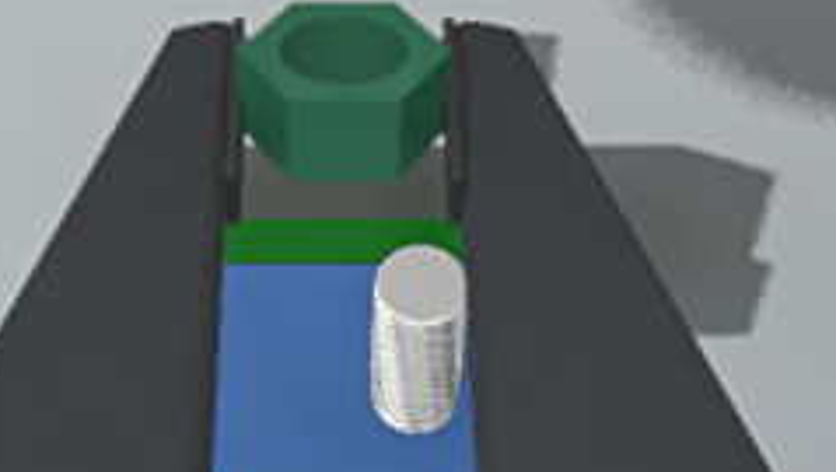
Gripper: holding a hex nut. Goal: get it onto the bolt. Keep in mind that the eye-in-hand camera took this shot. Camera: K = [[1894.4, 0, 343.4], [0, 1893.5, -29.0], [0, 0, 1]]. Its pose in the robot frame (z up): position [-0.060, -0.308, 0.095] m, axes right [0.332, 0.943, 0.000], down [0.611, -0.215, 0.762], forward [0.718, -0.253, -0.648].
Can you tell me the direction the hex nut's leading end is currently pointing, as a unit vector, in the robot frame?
[0.89, -0.31, 0.34]

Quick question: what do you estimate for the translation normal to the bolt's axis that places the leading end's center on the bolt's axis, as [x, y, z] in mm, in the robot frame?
[2.2, 6.1, -4.5]

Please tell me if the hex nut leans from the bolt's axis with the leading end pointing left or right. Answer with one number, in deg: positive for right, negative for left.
1

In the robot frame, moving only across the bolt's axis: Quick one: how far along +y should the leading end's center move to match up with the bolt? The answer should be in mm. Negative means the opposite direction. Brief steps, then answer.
Move right ≈ 6.3 mm, along [0.33, 0.94, 0.04]
Move farther from the camera ≈ 4.7 mm, along [0.01, 0.04, -1.00]
y: 6.3 × 0.94 + 4.7 × 0.04 = 6.1 mm
Answer: 6.1

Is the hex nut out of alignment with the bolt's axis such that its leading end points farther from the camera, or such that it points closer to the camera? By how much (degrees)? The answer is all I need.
Closer, 20 degrees

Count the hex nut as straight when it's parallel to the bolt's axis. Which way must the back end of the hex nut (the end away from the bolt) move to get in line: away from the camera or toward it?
Toward it

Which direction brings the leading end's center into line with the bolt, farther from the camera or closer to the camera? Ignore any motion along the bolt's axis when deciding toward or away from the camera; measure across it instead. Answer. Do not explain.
Farther

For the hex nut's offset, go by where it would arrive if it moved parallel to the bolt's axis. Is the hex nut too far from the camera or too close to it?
Too close to the camera, by 4.7 mm.

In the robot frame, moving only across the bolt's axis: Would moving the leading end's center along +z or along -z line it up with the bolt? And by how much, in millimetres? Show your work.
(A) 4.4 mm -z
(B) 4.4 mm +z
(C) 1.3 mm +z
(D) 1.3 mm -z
Move right ≈ 6.3 mm, along [0.33, 0.94, 0.04]
Move farther from the camera ≈ 4.7 mm, along [0.01, 0.04, -1.00]
z: 6.3 × 0.04 + 4.7 × -1.0 = -4.4 mm
Answer: A

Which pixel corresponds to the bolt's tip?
(421, 283)

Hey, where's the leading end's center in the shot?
(343, 130)

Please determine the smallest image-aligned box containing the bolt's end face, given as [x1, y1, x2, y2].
[375, 244, 467, 323]

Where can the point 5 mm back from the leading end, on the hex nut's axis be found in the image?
(343, 71)

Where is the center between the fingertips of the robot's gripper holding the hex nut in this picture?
(343, 42)

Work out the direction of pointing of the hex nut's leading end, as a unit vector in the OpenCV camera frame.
[0.00, 0.87, 0.50]

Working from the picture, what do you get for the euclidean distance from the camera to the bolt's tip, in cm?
16.1 cm

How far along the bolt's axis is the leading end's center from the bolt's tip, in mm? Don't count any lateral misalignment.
28.1 mm

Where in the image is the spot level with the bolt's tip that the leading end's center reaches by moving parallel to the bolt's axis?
(343, 330)

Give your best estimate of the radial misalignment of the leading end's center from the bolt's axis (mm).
7.9 mm
